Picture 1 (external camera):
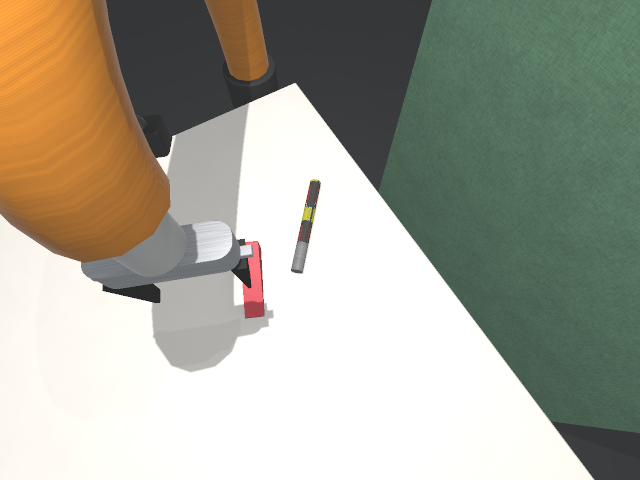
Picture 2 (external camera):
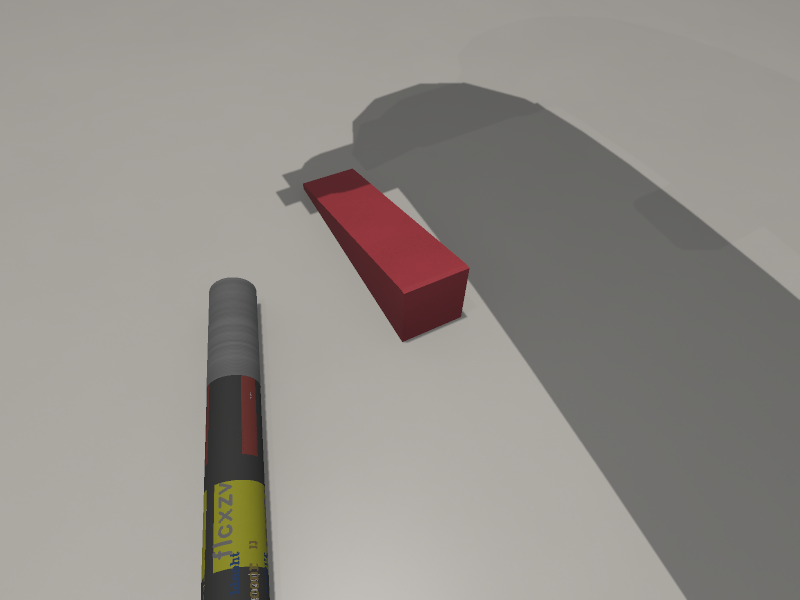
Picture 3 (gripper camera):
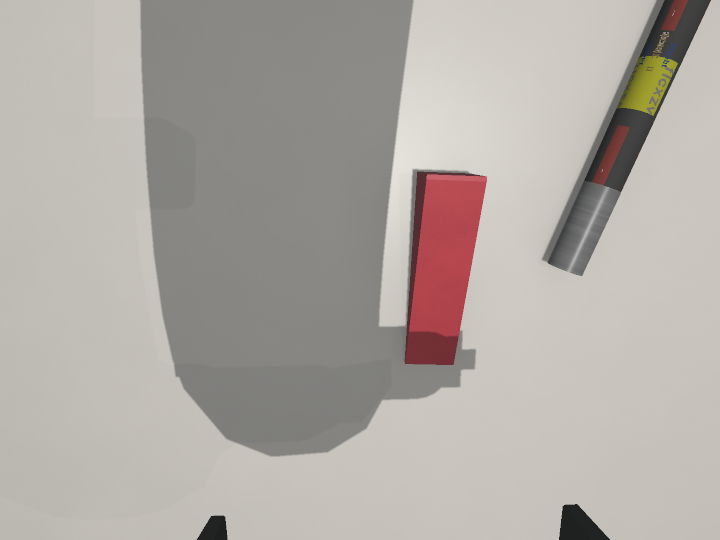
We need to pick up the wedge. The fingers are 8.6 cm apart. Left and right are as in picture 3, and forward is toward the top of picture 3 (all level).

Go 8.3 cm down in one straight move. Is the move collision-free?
Yes.
